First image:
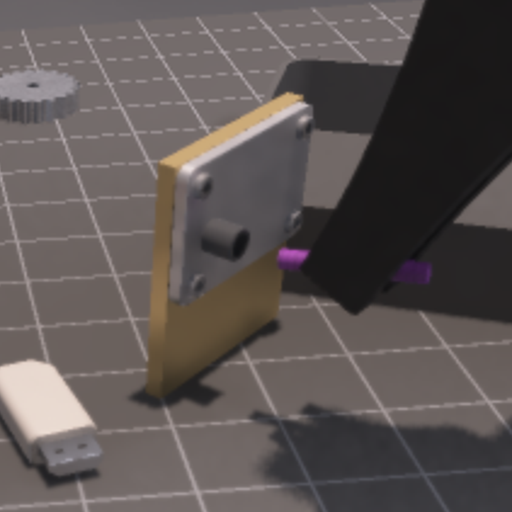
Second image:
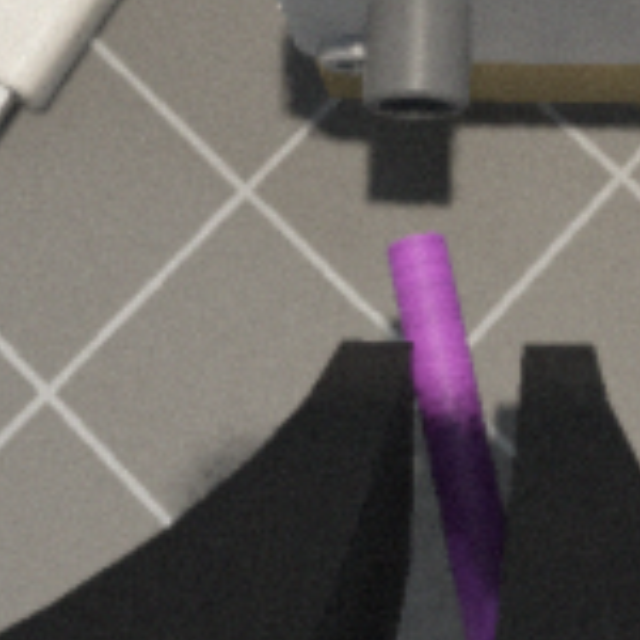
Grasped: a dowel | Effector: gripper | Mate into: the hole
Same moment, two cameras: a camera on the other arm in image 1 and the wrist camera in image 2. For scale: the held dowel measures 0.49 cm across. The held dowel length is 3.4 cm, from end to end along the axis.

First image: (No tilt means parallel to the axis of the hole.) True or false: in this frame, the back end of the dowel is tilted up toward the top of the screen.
True

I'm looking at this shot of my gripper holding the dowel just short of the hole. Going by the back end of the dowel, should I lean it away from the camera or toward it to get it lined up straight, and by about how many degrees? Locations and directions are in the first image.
Toward the camera, 9°

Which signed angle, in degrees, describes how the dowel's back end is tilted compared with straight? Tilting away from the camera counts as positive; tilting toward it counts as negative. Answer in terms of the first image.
+9°
